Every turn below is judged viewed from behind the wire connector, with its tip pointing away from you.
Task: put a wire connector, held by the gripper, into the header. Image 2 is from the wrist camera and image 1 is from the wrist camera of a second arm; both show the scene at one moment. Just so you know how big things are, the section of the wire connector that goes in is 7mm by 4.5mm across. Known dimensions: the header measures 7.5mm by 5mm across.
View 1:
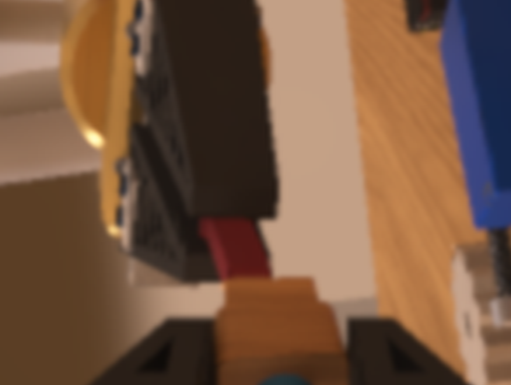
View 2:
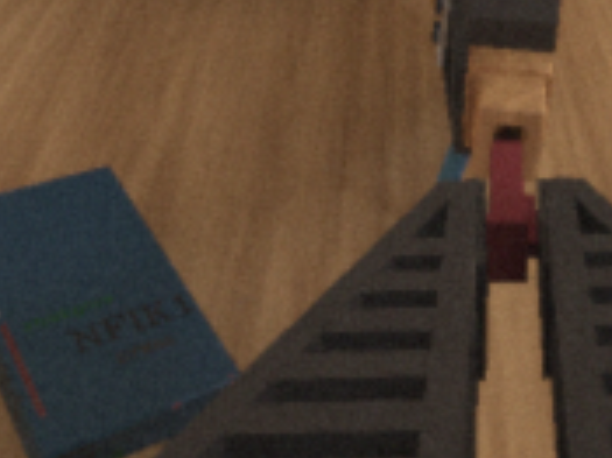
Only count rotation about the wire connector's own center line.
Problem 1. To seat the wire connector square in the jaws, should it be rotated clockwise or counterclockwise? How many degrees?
0 deg

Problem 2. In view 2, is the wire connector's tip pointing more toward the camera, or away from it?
away
